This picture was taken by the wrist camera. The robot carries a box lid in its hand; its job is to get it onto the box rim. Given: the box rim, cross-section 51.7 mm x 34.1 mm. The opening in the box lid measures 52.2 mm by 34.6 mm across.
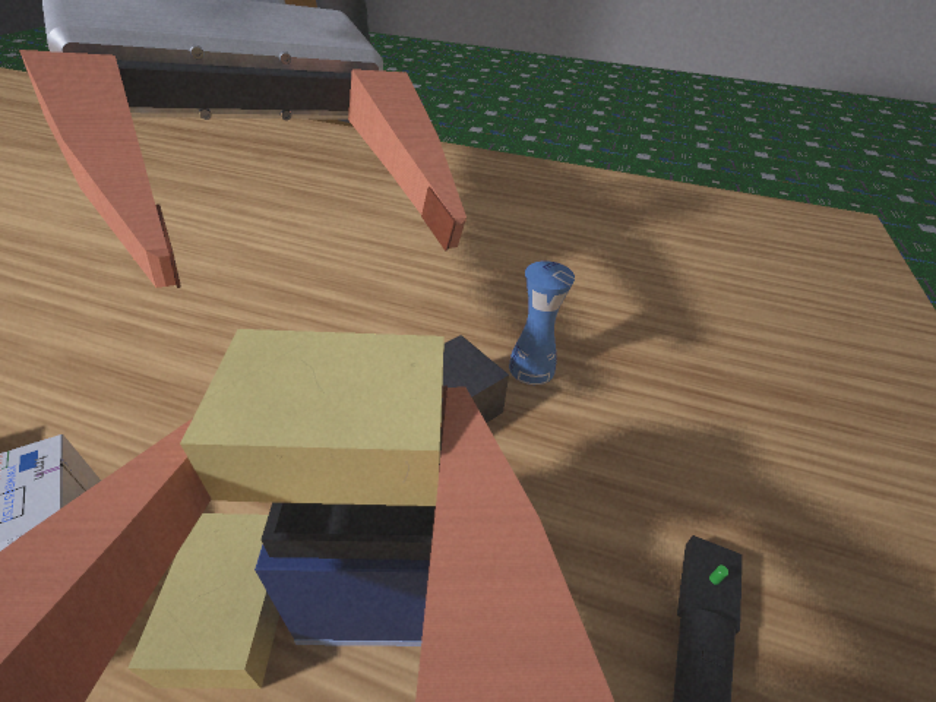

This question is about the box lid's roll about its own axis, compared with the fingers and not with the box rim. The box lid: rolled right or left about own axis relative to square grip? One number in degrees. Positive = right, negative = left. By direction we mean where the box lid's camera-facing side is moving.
0

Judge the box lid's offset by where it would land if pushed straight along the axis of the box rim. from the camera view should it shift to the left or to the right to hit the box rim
to the right

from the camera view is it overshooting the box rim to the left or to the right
to the left

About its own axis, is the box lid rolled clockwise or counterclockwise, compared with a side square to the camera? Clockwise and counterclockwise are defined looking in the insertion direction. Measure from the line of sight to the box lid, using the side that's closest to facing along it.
Clockwise

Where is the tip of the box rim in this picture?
[362, 487]

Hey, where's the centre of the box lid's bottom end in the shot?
[339, 442]

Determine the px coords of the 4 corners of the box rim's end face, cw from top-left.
[291, 440], [448, 444], [445, 542], [260, 539]

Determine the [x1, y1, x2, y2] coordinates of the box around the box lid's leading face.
[213, 388, 442, 506]

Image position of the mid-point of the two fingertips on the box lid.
[348, 409]

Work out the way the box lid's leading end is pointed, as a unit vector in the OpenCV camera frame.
[-0.05, 0.72, 0.69]

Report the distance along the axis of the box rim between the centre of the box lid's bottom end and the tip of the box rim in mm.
23 mm

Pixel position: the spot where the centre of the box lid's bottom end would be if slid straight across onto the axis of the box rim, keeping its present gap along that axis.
[354, 443]

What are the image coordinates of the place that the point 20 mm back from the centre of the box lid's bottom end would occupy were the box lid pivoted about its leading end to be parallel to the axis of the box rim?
[329, 393]

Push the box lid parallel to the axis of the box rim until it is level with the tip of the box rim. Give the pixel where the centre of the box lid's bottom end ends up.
[349, 487]

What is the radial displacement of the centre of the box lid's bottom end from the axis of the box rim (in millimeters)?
4 mm
